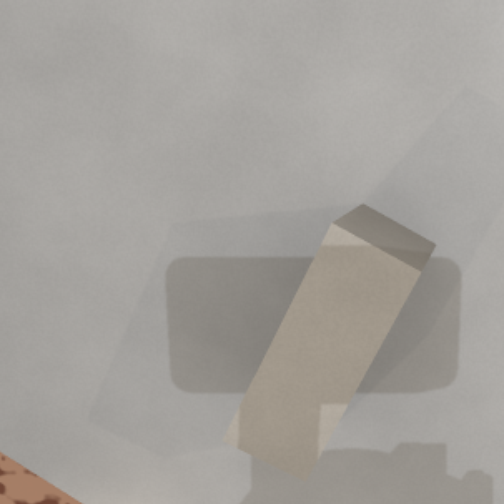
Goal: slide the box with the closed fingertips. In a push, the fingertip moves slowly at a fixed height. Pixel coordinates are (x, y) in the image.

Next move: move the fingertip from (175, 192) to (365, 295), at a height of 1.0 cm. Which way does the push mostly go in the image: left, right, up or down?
right

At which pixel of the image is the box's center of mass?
(335, 337)

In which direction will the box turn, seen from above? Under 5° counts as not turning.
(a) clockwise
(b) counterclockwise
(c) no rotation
a
